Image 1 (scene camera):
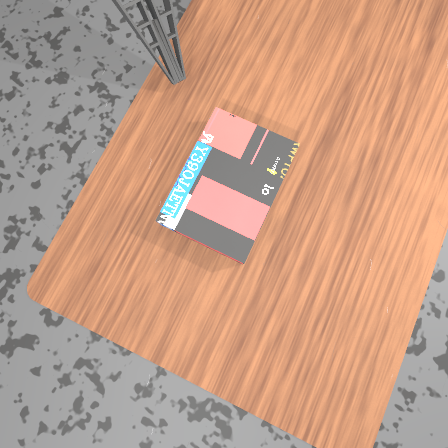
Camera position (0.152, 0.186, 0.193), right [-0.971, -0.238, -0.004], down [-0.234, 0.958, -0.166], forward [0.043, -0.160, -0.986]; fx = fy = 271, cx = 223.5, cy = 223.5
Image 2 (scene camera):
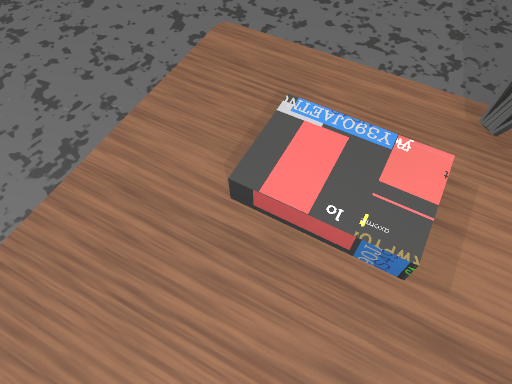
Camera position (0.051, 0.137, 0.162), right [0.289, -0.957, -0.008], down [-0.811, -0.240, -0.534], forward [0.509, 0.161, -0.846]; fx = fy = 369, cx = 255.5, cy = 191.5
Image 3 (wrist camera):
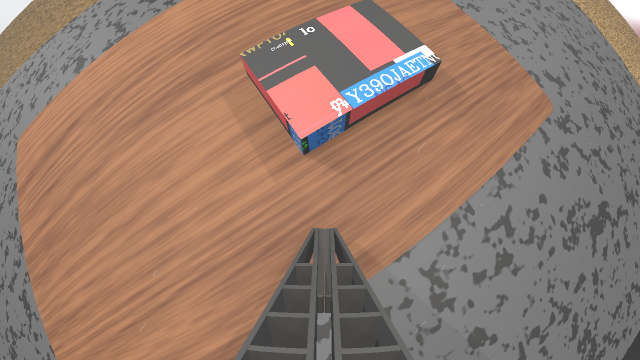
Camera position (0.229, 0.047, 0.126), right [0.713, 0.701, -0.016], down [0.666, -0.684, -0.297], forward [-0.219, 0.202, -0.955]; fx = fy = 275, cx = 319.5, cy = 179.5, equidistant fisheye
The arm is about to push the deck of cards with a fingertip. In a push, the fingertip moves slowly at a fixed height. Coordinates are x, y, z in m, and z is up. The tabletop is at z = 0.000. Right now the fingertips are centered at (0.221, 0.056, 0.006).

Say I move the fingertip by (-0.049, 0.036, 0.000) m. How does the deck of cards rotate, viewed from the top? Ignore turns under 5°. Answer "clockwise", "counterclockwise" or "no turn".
clockwise
